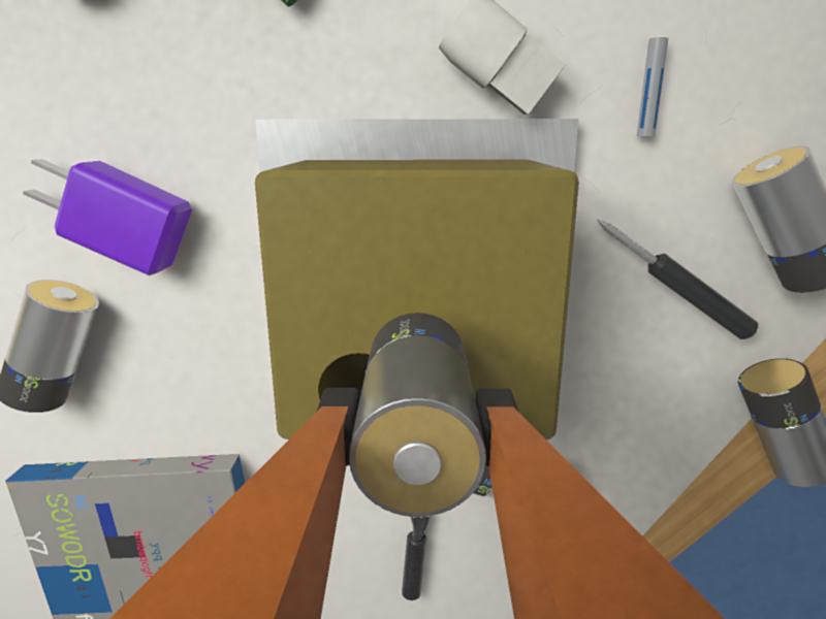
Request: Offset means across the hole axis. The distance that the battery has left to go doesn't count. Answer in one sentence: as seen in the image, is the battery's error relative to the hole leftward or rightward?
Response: Its error is rightward.
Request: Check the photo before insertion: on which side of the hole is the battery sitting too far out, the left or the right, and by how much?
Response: The right, 15.5 mm
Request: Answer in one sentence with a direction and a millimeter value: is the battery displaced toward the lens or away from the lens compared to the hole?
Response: It is displaced 21.8 mm toward the lens.
